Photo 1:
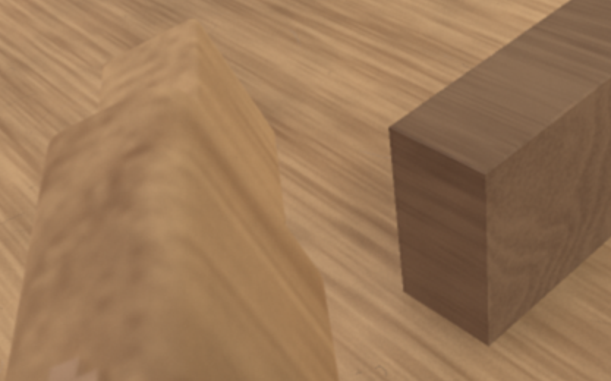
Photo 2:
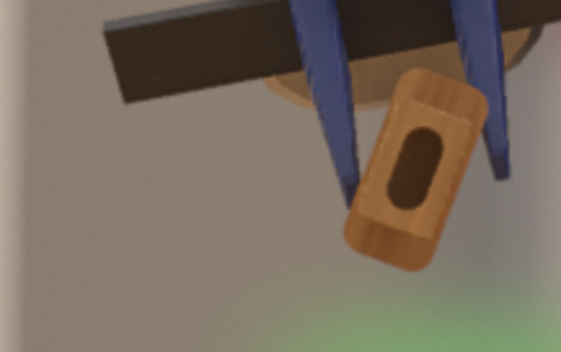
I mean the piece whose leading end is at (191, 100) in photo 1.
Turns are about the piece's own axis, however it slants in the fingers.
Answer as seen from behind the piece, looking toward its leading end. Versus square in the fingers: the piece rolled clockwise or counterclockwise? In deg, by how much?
32° counterclockwise
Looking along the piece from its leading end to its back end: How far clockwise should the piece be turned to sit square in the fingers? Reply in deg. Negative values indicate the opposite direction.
-32
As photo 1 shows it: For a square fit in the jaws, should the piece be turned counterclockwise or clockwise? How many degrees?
32° clockwise
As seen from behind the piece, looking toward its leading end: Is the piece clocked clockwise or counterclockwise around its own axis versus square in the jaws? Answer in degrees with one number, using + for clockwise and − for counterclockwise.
-32
